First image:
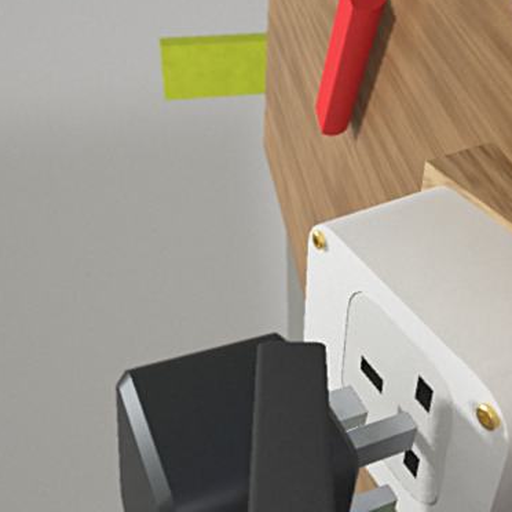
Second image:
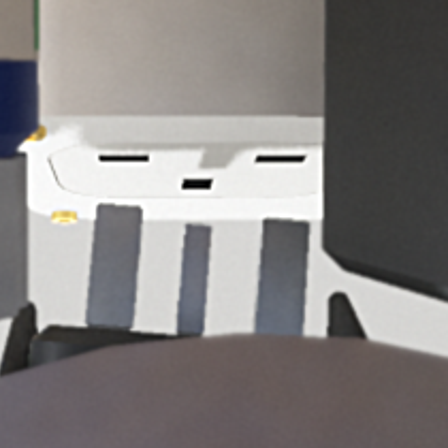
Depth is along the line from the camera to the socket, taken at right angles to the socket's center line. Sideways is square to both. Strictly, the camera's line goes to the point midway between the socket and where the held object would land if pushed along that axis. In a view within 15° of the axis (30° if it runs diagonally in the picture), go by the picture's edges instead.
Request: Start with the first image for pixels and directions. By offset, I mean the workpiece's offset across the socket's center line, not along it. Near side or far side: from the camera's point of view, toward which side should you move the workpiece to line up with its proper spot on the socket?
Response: Far side
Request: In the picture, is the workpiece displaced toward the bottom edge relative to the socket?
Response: Yes
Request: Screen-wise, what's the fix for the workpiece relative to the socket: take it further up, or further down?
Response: Take it further up on the screen.
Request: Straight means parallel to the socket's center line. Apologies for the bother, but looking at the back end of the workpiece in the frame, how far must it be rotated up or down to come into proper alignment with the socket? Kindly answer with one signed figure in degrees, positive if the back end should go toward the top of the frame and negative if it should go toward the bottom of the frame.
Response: -6.1°
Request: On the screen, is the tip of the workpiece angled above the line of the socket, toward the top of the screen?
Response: No
